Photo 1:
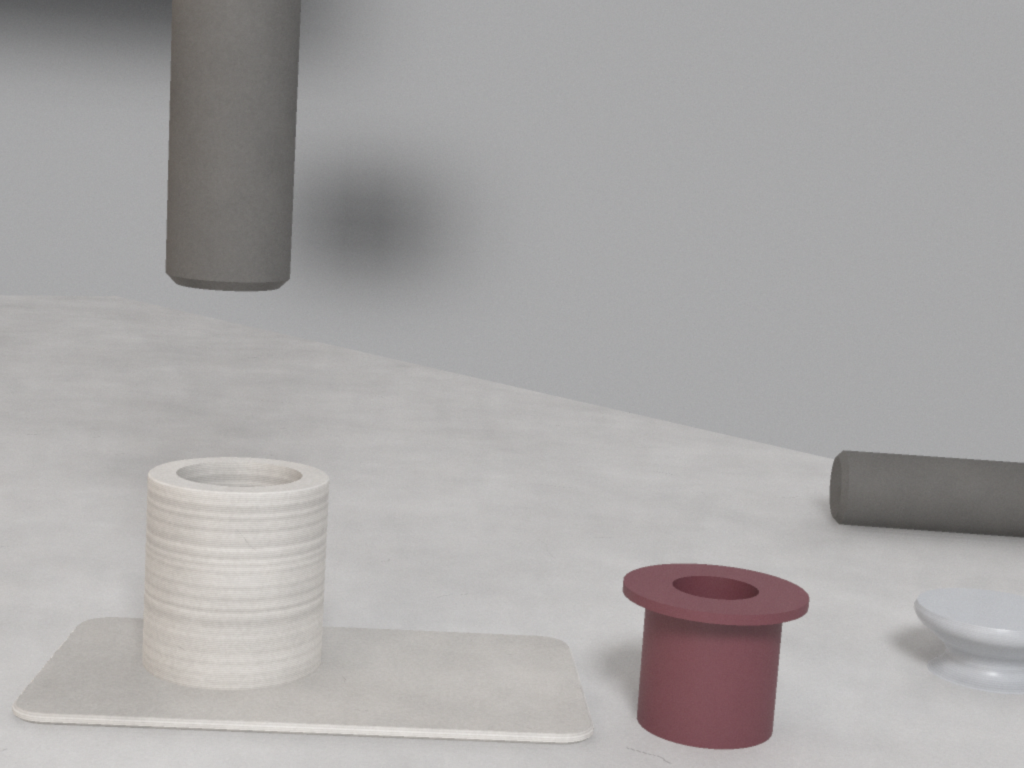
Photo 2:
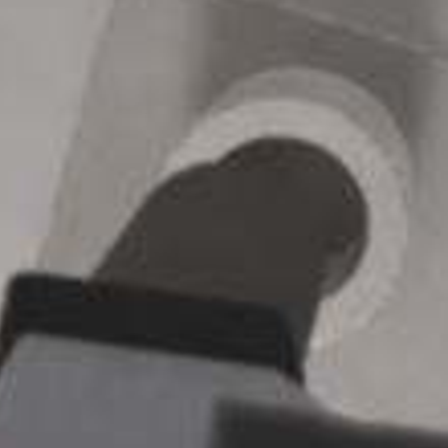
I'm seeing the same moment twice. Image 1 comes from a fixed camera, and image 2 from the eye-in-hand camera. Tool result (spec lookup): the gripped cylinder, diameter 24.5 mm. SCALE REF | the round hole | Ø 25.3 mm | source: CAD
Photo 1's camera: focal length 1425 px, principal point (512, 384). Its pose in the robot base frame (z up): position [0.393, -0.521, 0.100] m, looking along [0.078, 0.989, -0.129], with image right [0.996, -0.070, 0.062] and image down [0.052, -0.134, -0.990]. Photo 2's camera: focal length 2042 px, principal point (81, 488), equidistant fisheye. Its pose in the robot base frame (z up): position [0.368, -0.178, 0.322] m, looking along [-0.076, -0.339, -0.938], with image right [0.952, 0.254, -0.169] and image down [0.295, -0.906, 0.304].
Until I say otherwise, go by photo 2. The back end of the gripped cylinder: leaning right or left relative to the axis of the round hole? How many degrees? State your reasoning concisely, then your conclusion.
Tip at (229, 255)
10 mm back along its center line: (219, 275)
If it were straight, that would be at (220, 272)
The difference has a component of 0.8 px left
At about 8.51 px/mm, that's 0.8 / 8.51 = 0.1 mm
Its back end leans asin(0.1 / 10) = 1° that way, so its tip points right
Answer: Left, 1°
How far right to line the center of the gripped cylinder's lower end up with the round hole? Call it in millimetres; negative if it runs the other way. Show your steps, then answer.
Tip at (229, 255), round hole at (279, 224)
Gap along the axis ≈ 38.0 mm
Pushed straight in, it lands at (256, 202)
Its miss has a component of 23.8 px left
Scale that way ≈ 7.14 px/mm
Offset = 23.8 / 7.14 = 3.3 mm
Answer: 3.3
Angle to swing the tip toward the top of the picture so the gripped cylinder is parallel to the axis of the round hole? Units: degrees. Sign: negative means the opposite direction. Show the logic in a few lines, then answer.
Tip at (229, 255)
10 mm back along its center line: (219, 275)
If it were straight, that would be at (220, 272)
The difference has a component of 3.3 px toward the bottom of the picture
At about 8.36 px/mm, that's 3.3 / 8.36 = 0.4 mm
Its back end leans asin(0.4 / 10) = 2° that way, so its tip points toward the top of the picture
Answer: -2
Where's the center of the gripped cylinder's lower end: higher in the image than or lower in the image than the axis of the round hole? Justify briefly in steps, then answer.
Tip at (229, 255), round hole at (279, 224)
Gap along the axis ≈ 38.0 mm
Pushed straight in, it lands at (256, 202)
Its miss has a component of 21.3 px toward the top of the picture
Scale that way ≈ 7.03 px/mm
Offset = 21.3 / 7.03 = 3.0 mm
Answer: Higher
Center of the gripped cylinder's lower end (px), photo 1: (228, 285)
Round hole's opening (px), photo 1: (239, 473)
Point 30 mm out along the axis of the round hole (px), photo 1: (245, 326)
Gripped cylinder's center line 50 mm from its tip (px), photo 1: (236, 29)
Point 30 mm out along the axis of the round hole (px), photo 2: (261, 267)
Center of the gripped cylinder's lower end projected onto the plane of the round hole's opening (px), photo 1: (221, 470)
